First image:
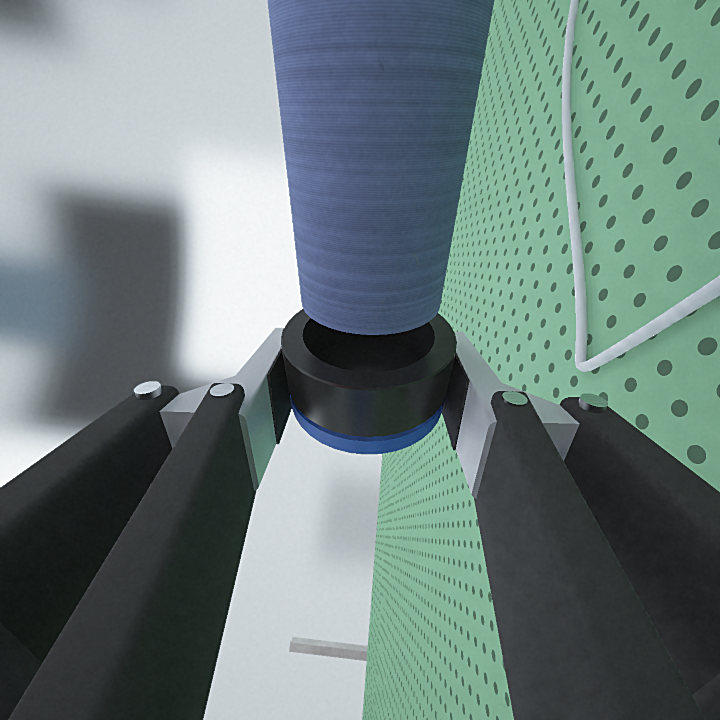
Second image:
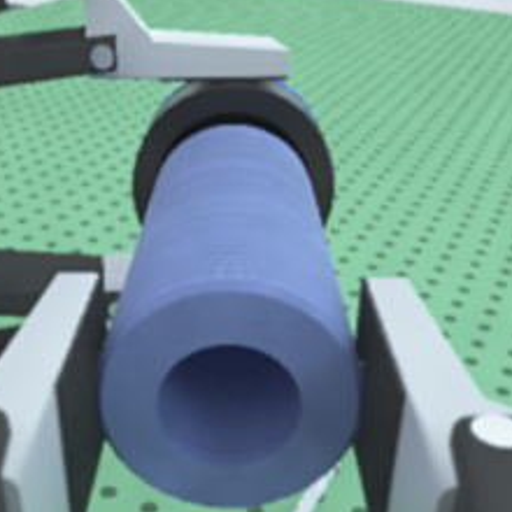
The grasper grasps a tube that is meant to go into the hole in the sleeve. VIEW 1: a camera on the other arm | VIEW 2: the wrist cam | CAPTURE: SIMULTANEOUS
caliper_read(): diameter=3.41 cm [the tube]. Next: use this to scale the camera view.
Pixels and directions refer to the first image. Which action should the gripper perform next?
It's lined up and straight, so slide it straight in.
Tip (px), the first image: (370, 297)
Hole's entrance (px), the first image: (368, 330)
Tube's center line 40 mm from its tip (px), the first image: (377, 87)
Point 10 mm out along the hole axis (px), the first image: (369, 296)
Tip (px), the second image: (232, 206)
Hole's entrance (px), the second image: (233, 191)
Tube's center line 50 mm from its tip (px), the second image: (230, 306)
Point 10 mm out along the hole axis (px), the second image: (232, 205)
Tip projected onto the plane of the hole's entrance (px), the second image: (232, 193)
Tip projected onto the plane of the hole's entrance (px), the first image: (369, 330)

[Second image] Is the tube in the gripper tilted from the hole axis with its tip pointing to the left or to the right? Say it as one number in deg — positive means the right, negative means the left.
0
